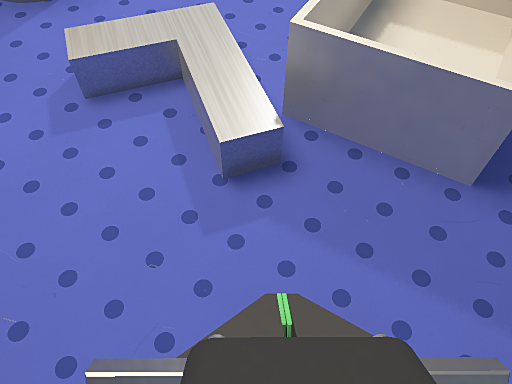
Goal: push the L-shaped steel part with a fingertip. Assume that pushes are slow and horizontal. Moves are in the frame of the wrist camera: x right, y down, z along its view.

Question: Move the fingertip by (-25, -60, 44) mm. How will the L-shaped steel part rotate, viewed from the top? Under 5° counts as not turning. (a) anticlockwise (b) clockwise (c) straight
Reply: c

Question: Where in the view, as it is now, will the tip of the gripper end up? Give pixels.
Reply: (217, 137)
